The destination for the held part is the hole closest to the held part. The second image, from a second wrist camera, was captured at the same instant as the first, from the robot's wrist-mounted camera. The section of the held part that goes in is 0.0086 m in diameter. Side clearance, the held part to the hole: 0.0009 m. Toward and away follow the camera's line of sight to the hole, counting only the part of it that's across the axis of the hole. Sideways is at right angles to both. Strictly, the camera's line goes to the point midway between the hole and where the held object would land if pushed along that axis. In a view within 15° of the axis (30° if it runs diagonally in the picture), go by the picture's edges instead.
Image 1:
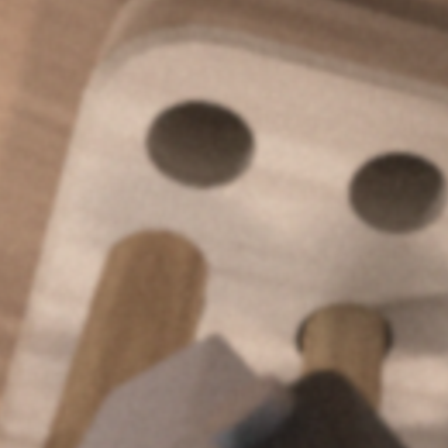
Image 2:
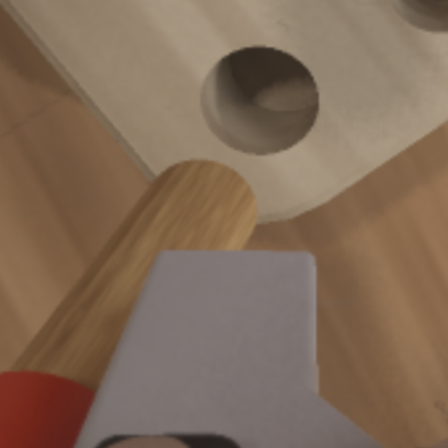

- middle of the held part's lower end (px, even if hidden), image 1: [157, 266]
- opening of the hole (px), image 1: [201, 145]
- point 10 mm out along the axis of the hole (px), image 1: [188, 196]
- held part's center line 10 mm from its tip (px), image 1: [141, 329]
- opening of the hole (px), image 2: [260, 101]
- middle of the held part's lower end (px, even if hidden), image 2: [203, 206]
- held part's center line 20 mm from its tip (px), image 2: [128, 319]
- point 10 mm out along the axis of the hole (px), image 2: [239, 135]
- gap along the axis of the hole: 23.7 mm
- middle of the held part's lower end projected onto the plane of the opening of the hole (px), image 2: [258, 115]
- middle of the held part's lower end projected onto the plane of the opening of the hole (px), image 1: [193, 134]
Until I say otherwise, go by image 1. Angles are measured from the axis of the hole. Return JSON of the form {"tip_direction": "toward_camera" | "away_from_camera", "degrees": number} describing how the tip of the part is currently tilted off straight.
{"tip_direction": "away_from_camera", "degrees": 3.1}
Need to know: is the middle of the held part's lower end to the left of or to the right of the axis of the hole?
left
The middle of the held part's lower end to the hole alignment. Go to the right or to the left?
right
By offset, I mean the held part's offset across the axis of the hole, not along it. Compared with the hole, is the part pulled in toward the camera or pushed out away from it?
Pulled in
